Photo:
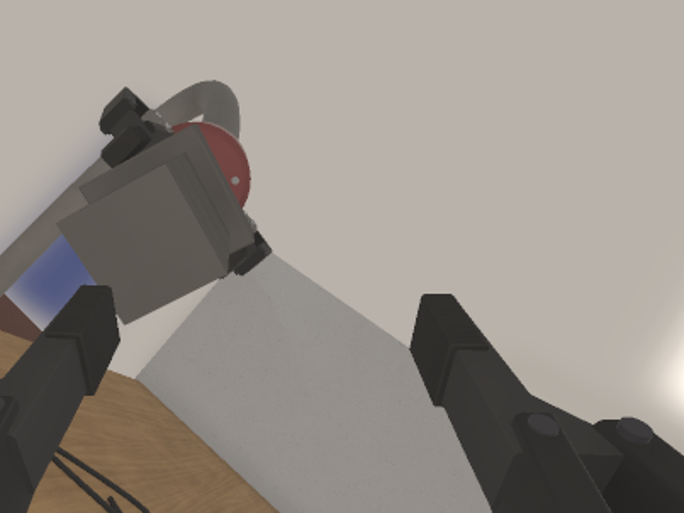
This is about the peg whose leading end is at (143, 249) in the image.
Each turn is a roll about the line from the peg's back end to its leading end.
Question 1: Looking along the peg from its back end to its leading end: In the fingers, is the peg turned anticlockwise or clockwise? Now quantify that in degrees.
anticlockwise, 14.1°
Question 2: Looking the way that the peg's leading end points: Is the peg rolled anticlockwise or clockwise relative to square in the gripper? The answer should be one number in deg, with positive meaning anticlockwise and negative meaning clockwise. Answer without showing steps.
14.1
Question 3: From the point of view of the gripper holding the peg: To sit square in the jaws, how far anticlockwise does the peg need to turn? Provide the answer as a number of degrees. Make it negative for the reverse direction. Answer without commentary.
-14.1
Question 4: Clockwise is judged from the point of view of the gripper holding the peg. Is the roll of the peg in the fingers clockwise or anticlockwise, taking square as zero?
anticlockwise
